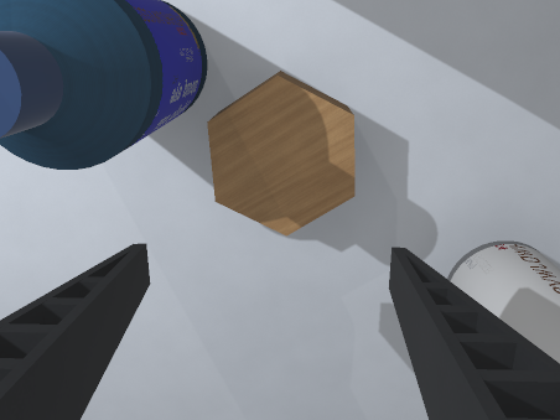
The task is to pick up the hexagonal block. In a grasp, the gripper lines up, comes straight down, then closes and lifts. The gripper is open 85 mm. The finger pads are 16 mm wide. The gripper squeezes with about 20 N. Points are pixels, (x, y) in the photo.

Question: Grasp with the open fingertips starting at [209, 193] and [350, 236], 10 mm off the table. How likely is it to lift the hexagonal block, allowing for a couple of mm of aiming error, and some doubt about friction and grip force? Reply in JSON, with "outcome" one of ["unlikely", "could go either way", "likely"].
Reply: {"outcome": "could go either way"}
